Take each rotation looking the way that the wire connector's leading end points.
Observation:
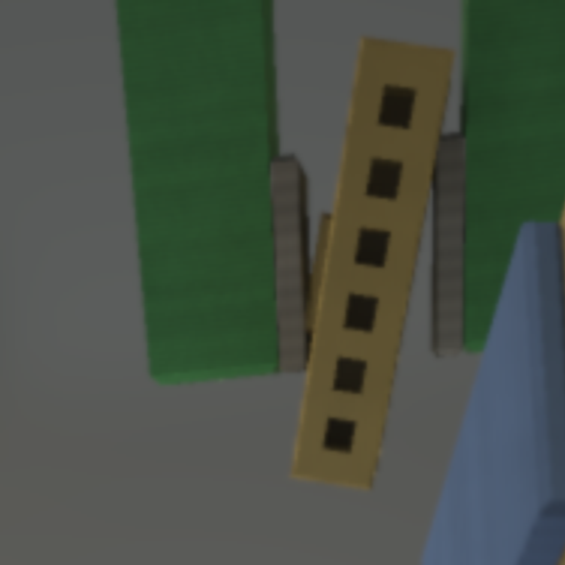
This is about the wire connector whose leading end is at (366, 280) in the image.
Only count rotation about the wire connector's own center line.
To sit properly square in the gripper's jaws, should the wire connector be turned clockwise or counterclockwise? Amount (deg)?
clockwise, 13°
